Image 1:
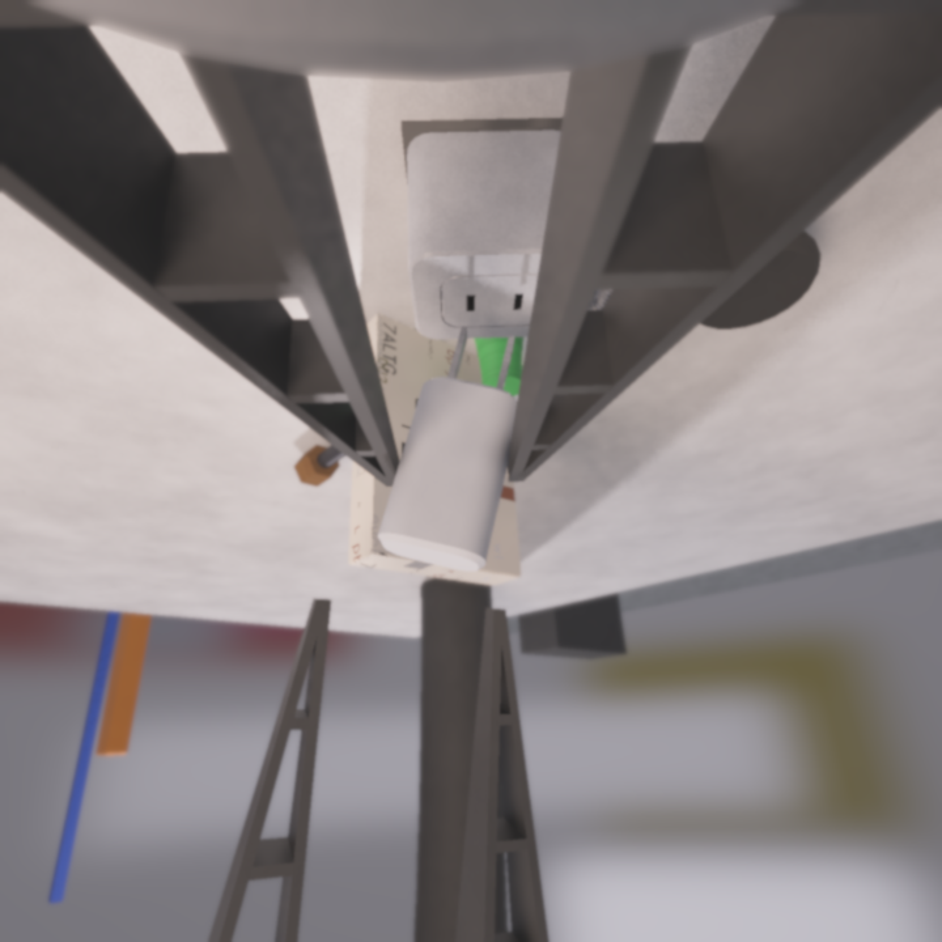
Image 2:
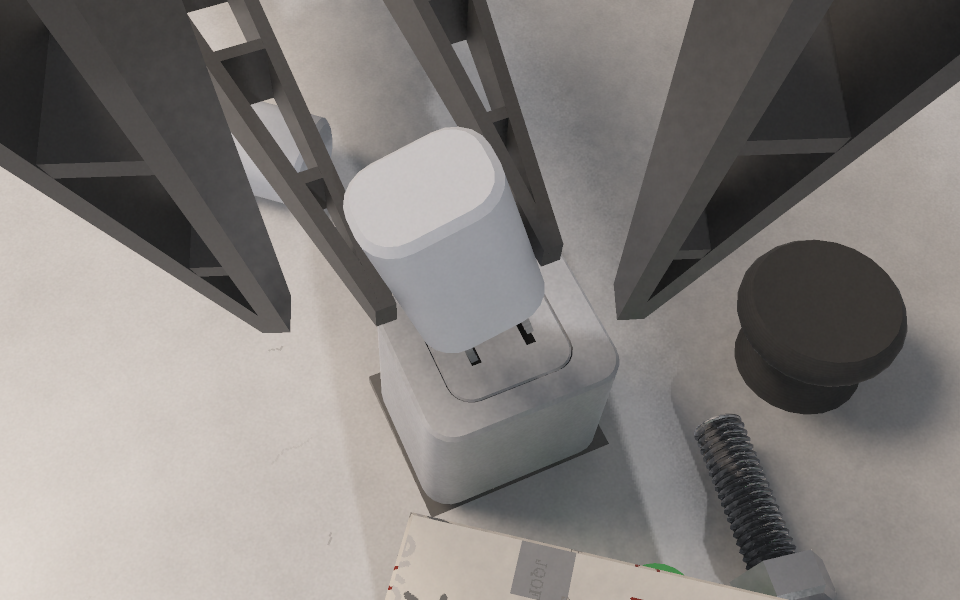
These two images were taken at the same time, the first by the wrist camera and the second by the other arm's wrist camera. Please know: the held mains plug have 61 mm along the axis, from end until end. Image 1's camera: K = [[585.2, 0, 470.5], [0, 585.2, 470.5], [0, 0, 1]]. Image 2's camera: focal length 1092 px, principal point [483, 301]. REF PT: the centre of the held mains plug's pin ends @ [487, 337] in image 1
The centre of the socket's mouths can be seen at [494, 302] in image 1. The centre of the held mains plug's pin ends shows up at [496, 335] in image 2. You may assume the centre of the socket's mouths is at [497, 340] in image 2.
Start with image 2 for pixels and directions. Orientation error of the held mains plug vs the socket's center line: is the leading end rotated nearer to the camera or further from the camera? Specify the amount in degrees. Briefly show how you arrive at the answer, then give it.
Leading end at [496, 335]
50 mm back along its center line: [437, 220]
If it were straight, that would be at [516, 192]
The difference has a component of 31.6 px nearer to the camera
At about 5.03 px/mm, that's 31.6 / 5.03 = 6.3 mm
Its tail end leans asin(6.3 / 50) = 7° that way, so its leading end points further from the camera
Answer: 7° further
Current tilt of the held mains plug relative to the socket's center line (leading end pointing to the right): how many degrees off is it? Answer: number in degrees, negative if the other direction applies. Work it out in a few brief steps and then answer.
Leading end at [496, 335]
50 mm back along its center line: [437, 220]
If it were straight, that would be at [516, 192]
The difference has a component of 73.5 px to the left
At about 6.11 px/mm, that's 73.5 / 6.11 = 12.0 mm
Its tail end leans asin(12.0 / 50) = 14° that way, so its leading end points to the right
Answer: 14
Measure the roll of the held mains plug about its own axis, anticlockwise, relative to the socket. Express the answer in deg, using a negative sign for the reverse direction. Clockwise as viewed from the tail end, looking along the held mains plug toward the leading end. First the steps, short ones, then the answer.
Across its leading end, its midline runs from [465, 351] to [527, 319]
Matched to the socket, that would run from [465, 351] to [527, 319]
So it's rolled about 0°
Answer: 0
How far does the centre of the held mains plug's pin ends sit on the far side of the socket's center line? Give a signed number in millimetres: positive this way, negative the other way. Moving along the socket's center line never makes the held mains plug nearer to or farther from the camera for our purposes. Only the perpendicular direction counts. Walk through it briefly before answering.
Image 2: leading end at [496, 335], socket at [497, 340]
Image 1: leading end at [487, 337], socket at [494, 302]
Let g be the gap along the axis, d the offset away from image 2's camera, and s the offset to the right in image 2
s ≈ -0.3 mm
In image 2 it looks 1.0 mm out along the axis: 0.47 g + 0.88 d = 1.0
In image 1 it looks 8.8 mm out along the axis: 0.82 g - 0.46 d + 0.35 s = 8.8
Solving: g = 8.8 mm, d = -3.6 mm
Answer: -3.6
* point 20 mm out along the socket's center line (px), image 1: [499, 368]
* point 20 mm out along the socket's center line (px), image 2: [503, 292]
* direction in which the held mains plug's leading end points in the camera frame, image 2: [0.20, 0.40, 0.89]
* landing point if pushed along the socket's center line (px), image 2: [494, 355]
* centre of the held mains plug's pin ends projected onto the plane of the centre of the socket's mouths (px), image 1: [486, 309]
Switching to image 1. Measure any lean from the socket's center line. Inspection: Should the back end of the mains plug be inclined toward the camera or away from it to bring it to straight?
The back end should be inclined 3° away from the camera.
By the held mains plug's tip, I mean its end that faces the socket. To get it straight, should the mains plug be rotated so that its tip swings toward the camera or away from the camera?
Toward the camera
